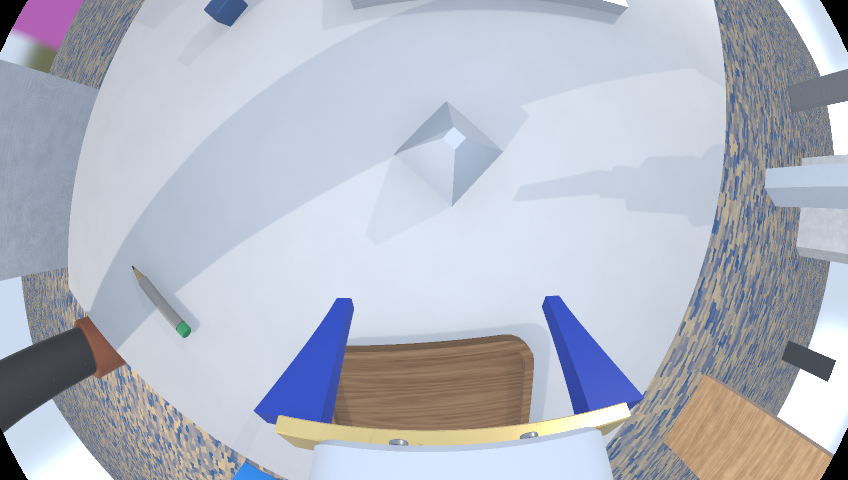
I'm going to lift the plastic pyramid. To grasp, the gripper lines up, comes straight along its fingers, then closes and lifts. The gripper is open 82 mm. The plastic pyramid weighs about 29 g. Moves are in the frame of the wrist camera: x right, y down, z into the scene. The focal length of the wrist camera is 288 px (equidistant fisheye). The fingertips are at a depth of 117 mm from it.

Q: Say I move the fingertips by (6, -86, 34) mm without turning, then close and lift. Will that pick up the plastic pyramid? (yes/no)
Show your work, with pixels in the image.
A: Open fingertips: (380, 132) and (525, 135)
Their height above the table: 23 mm
Way in: clear.
The fingers overlap it by 14 mm from their tips.
They meet a corner or a slope.
That's too steep for friction to hold.
Answer: no

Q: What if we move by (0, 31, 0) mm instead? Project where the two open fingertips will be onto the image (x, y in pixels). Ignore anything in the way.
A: (356, 370) and (537, 366)

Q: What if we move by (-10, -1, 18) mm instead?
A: (342, 291) and (510, 291)
